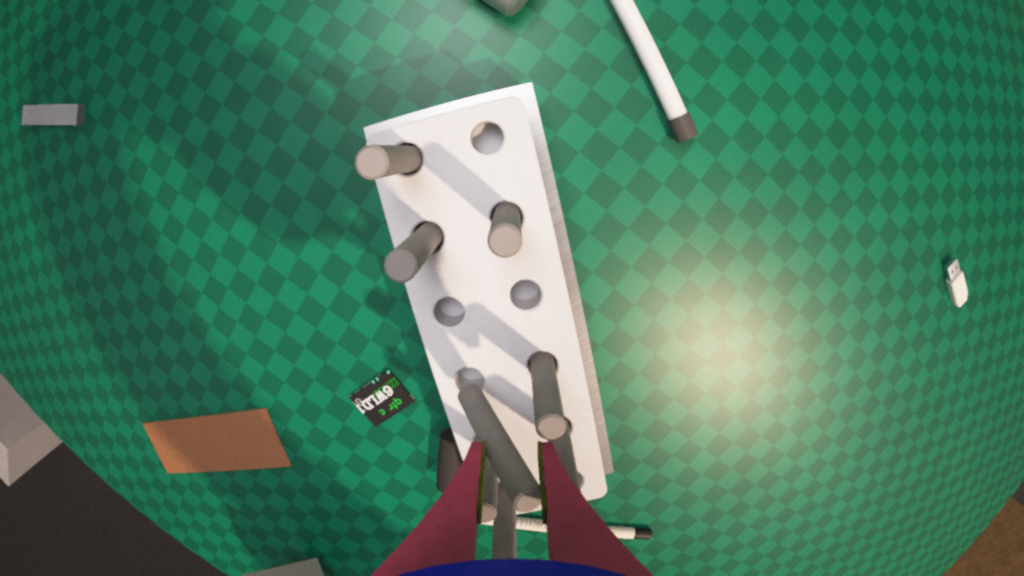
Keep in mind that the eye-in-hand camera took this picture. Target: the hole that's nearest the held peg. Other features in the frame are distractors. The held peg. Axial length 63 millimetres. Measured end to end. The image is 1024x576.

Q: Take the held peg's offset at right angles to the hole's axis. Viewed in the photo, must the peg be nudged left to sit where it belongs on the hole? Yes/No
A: Yes

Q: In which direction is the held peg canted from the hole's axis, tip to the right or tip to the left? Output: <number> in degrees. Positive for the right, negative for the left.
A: -21

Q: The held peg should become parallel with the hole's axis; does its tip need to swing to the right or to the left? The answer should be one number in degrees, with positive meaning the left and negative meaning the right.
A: -21

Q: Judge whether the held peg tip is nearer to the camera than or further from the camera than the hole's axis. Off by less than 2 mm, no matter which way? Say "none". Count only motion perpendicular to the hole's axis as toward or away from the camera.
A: none

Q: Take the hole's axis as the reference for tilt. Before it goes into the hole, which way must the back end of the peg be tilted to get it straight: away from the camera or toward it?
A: The back end must be tilted 2° toward the camera.

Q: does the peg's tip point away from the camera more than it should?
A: no

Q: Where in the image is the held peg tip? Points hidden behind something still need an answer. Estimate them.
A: (469, 393)

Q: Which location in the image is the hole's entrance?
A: (469, 381)

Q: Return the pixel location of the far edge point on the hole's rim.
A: (467, 394)

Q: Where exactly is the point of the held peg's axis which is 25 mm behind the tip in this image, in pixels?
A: (489, 430)

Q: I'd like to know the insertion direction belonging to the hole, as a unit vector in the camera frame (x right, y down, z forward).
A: [0.00, -0.27, 0.96]

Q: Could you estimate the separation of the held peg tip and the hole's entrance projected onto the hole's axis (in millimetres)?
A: 11.6

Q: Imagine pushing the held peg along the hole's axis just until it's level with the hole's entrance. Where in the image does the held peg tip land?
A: (471, 380)
